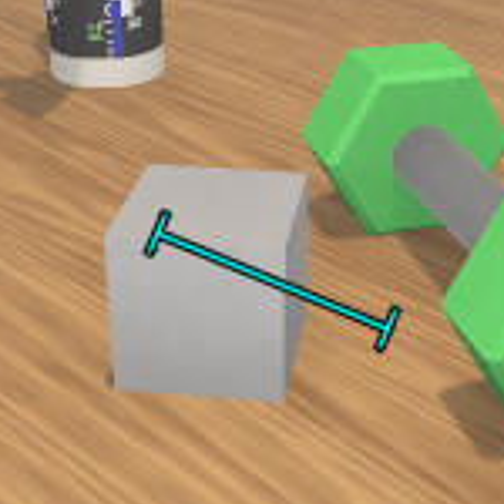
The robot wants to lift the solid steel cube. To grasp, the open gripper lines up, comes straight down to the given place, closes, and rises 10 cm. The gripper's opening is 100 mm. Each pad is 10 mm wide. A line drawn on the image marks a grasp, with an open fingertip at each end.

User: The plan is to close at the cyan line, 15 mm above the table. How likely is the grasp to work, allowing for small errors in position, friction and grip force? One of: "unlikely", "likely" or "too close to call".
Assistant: unlikely
